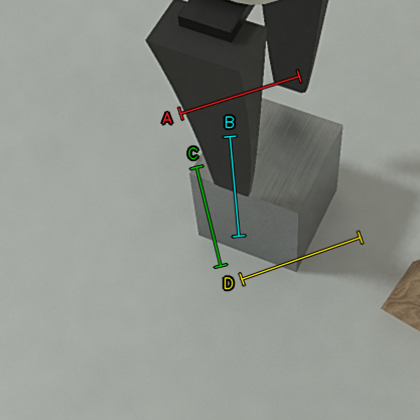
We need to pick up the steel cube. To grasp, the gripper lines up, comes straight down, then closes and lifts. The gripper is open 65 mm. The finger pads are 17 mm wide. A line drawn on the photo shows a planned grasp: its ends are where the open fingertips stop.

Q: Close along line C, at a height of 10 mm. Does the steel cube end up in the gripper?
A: No.
